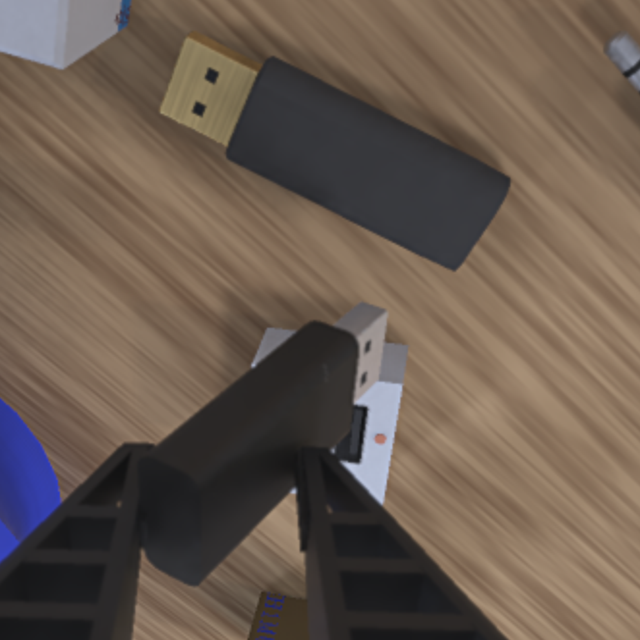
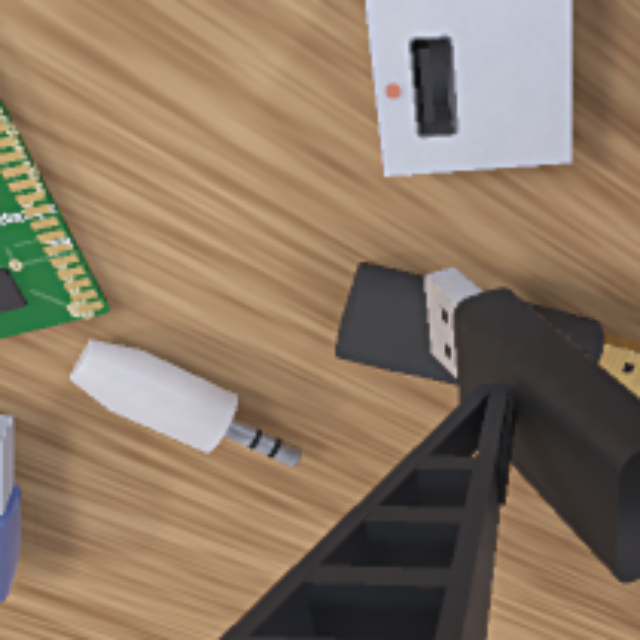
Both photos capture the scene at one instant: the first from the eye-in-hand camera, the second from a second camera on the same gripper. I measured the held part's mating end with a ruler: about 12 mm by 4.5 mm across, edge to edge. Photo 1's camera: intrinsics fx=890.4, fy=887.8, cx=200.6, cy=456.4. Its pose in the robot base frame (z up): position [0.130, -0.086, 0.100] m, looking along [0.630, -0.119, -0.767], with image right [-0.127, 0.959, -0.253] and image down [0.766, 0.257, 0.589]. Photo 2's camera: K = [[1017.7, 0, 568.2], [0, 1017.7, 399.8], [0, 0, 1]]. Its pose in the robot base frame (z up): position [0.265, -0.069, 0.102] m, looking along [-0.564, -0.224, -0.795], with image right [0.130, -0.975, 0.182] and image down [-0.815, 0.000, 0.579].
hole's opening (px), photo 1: (350, 433)
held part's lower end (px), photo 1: (370, 341)
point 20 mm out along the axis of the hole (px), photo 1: (334, 506)
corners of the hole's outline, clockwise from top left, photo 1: (339, 402), (368, 406), (360, 463), (333, 459)
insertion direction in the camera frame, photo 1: [0.25, -0.59, 0.77]
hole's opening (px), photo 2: (434, 88)
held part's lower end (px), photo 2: (442, 310)
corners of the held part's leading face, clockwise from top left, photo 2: (423, 274), (454, 265), (460, 344), (431, 353)
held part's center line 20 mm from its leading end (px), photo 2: (516, 381)
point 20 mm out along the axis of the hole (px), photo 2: (447, 147)
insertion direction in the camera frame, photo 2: [-0.18, -0.58, 0.79]
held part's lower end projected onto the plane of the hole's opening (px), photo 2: (435, 267)
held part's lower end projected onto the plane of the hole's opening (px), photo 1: (378, 303)
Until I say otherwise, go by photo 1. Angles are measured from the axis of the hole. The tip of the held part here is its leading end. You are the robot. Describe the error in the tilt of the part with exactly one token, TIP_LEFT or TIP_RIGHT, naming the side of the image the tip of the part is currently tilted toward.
TIP_RIGHT
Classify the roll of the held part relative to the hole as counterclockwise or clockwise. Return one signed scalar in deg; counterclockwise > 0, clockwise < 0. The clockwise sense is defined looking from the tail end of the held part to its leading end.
0
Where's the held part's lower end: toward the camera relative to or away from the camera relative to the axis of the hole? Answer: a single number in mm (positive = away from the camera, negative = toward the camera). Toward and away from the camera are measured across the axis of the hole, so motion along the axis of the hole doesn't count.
-25.8
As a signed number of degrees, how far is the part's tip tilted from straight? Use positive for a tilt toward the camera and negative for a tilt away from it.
+3°
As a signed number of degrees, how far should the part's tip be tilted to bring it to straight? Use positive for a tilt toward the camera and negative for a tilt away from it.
-3°
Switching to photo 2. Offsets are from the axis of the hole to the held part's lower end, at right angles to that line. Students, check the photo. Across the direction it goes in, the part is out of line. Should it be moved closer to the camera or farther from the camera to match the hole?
Closer
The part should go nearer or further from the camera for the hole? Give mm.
Nearer, 25.4 mm.
